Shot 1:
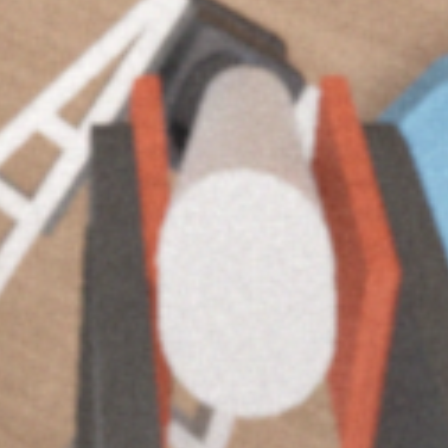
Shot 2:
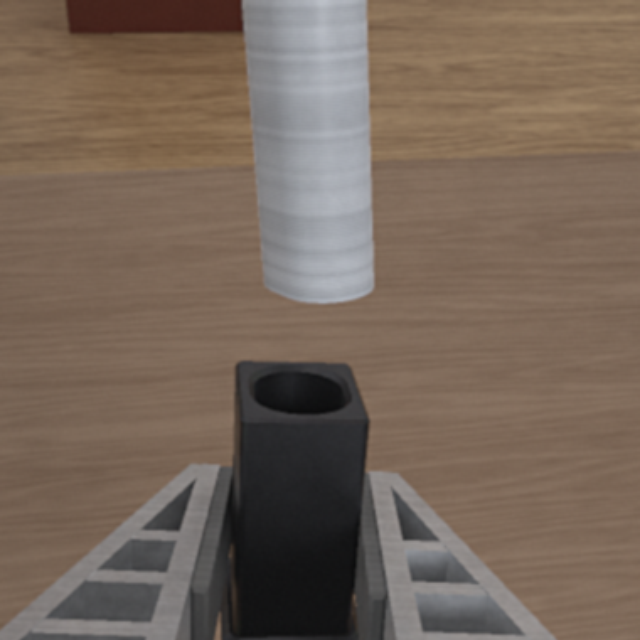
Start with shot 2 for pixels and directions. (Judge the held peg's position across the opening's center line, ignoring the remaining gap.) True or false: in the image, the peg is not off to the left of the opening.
True
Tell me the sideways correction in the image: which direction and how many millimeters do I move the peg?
Left, 1 mm
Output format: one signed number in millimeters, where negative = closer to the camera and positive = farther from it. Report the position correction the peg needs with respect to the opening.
-1
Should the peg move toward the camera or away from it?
toward
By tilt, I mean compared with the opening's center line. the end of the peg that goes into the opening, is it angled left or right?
right
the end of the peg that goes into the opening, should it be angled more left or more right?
left
